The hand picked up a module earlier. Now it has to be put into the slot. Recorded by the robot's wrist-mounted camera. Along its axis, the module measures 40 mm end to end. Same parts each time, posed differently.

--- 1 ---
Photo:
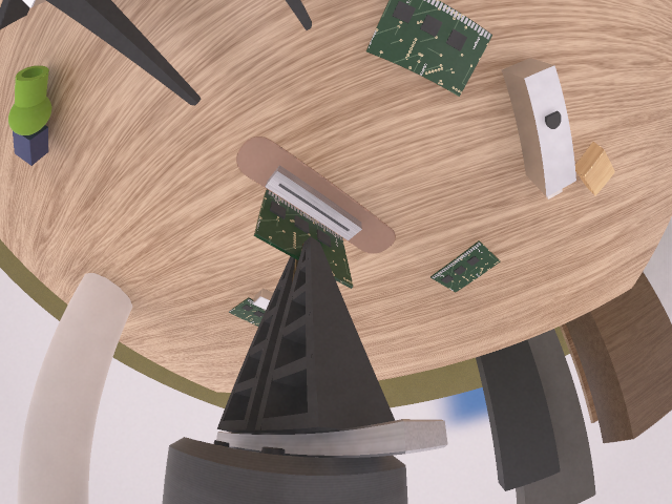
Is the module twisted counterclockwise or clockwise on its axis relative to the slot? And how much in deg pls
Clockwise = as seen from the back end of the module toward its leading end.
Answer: 0.0°
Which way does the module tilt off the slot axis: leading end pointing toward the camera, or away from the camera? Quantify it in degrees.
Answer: Away, 7.6°
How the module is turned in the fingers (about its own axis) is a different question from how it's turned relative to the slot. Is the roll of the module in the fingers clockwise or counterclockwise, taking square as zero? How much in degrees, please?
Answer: 0.0°
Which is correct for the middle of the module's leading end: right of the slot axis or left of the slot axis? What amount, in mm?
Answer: Left, 5.2 mm
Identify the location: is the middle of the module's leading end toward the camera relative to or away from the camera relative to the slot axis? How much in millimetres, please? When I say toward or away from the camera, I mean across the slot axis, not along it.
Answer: Toward, 2.9 mm

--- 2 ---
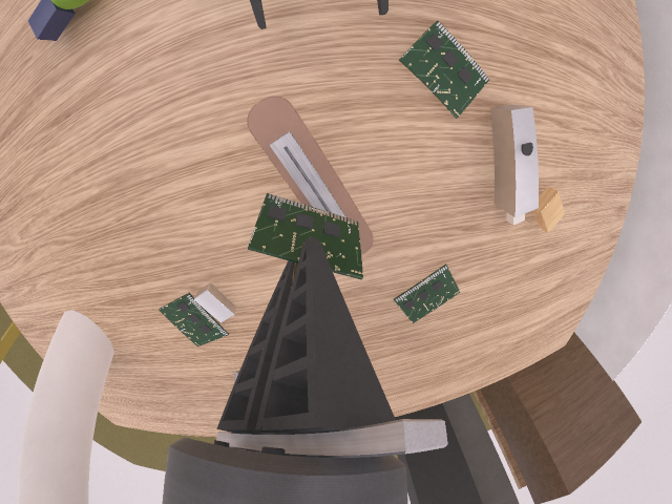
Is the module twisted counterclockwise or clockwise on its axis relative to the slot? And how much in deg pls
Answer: Counterclockwise, 38.5°
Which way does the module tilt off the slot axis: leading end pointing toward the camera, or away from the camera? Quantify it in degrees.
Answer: Toward, 13.7°
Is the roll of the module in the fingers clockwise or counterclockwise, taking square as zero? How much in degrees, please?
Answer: Counterclockwise, 19.1°
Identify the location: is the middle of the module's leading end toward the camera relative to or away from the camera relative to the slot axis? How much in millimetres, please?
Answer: Away, 9.3 mm
